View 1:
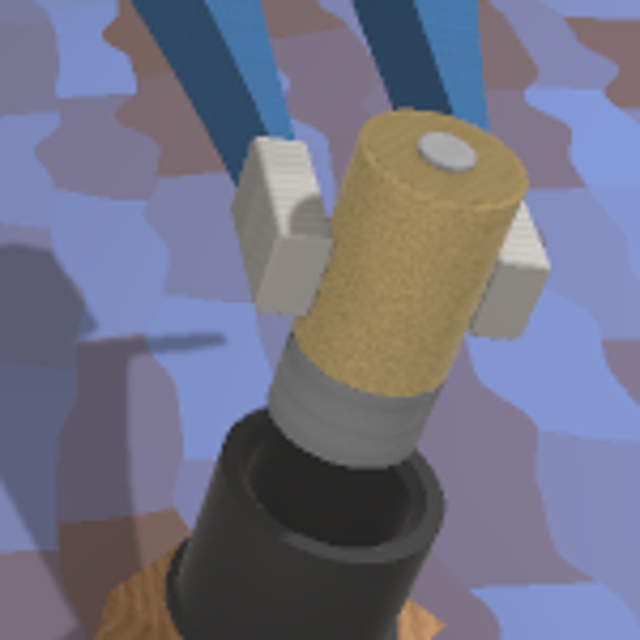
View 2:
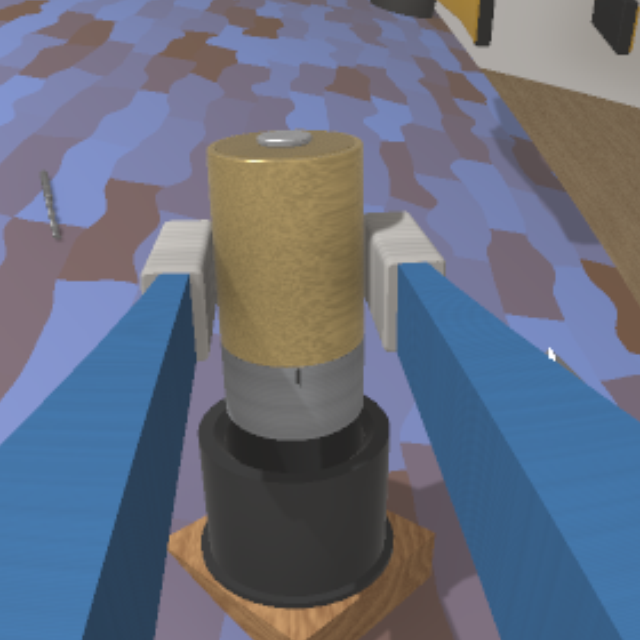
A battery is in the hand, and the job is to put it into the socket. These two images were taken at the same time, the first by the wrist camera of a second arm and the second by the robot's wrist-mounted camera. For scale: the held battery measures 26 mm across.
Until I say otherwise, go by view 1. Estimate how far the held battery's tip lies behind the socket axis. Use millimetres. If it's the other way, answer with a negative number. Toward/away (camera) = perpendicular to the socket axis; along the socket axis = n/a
5.0
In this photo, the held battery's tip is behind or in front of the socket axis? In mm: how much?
5.0 mm behind
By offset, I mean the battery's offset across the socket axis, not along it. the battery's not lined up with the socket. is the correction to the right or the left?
to the right
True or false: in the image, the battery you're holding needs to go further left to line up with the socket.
False
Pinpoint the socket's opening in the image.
(333, 479)
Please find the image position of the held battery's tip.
(342, 417)
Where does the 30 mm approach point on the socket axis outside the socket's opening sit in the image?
(390, 339)
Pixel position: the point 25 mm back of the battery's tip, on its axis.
(390, 294)
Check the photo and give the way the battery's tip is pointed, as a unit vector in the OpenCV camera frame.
[-0.21, 0.68, 0.70]
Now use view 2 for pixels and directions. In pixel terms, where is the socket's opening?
(293, 426)
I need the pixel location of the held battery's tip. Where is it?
(294, 402)
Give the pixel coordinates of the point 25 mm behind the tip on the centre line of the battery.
(290, 282)
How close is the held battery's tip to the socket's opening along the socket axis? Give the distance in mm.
8.9 mm
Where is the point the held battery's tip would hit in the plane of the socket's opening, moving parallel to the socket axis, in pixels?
(295, 441)
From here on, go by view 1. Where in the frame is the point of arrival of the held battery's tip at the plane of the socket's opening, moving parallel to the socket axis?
(326, 456)
